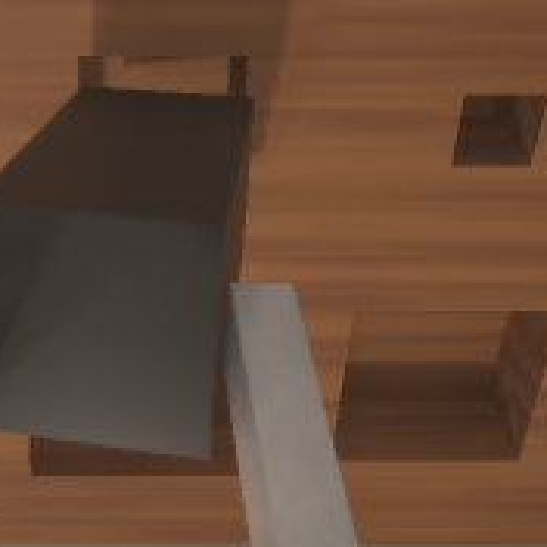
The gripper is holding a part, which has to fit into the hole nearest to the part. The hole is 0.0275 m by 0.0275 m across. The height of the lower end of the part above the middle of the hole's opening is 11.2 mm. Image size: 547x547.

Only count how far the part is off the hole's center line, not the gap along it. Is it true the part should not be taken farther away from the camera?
Yes
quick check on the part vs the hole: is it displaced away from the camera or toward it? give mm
away from the camera, 1.8 mm
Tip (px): [163, 174]
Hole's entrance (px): [159, 131]
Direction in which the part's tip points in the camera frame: [0.21, -0.28, 0.94]
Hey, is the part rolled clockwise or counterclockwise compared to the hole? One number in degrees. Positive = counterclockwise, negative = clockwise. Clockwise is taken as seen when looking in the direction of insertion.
0
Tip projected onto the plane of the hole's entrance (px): [158, 140]
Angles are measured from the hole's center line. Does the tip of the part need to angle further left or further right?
Further left
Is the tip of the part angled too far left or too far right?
Too far right
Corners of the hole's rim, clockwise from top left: [77, 55], [248, 55], [235, 200], [77, 200]
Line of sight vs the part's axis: 18°
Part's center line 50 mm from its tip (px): [107, 296]
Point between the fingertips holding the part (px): [100, 312]
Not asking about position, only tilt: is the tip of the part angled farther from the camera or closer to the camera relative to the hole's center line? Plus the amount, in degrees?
Farther, 15°
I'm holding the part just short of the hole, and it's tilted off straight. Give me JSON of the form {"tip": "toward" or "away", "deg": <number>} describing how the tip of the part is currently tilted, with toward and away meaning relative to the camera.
{"tip": "away", "deg": 15}
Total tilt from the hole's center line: 18°
